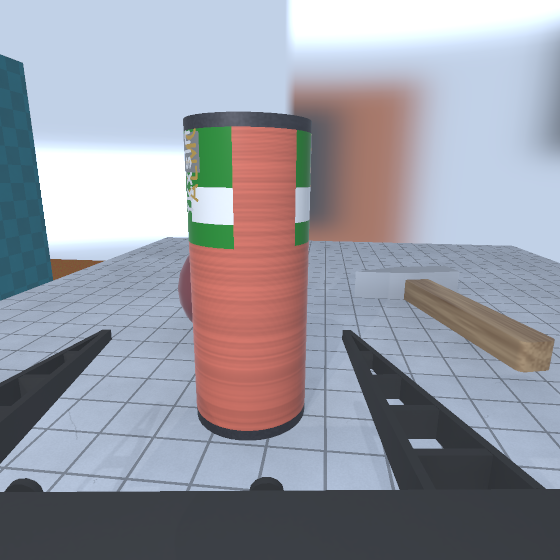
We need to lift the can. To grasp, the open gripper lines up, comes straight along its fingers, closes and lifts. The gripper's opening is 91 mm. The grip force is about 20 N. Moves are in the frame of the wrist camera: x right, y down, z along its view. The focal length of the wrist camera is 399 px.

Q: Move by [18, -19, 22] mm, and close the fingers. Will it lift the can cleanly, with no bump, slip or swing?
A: Yes.

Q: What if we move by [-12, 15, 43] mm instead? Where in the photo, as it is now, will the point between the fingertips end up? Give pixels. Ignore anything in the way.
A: [213, 352]

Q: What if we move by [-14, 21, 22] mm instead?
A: [203, 375]
